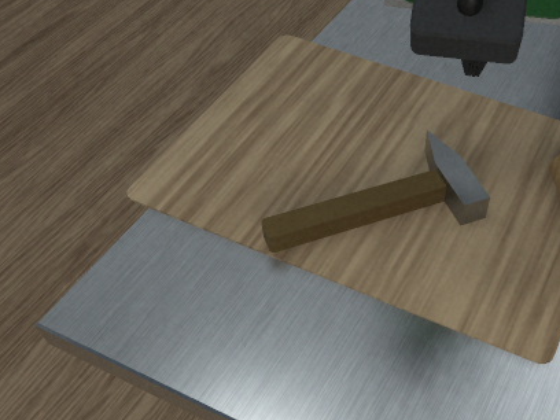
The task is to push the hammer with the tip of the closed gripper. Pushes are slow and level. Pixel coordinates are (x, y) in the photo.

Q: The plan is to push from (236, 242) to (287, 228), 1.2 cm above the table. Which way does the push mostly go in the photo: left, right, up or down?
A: right

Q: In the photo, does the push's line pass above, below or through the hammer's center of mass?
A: Through it

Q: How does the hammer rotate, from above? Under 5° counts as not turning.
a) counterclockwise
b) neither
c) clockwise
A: b
